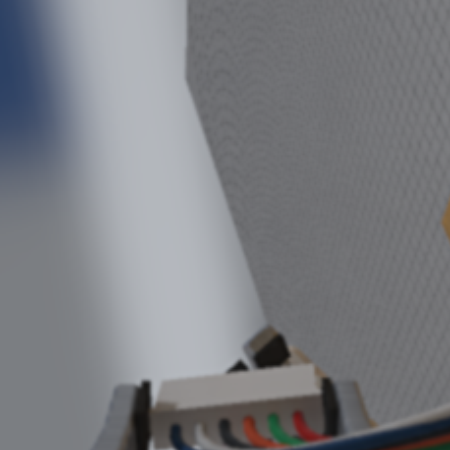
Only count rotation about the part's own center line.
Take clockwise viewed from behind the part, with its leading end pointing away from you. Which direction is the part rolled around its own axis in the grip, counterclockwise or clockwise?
counterclockwise
